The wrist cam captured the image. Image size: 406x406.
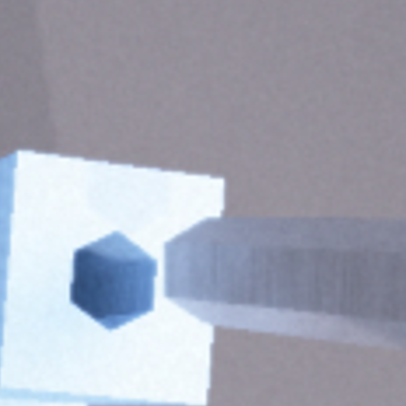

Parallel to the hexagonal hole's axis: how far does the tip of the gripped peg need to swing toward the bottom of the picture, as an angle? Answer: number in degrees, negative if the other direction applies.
6
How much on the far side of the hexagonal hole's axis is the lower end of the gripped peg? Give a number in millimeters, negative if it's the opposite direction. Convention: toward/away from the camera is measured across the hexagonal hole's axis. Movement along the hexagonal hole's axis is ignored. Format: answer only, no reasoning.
2.6
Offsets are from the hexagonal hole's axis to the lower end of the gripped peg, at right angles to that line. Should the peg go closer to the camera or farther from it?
Closer
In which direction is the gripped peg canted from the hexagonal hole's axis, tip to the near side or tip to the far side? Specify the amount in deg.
Near side, 3 degrees
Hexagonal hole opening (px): (114, 280)
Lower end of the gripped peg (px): (205, 270)
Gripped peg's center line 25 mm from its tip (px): (368, 281)
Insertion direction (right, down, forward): [-0.37, -0.02, 0.93]
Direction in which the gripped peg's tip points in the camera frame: [-0.43, -0.12, 0.89]
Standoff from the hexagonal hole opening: 14.4 mm
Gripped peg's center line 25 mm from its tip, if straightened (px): (344, 245)
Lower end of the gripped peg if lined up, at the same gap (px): (173, 269)
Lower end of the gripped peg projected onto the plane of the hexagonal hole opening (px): (143, 281)
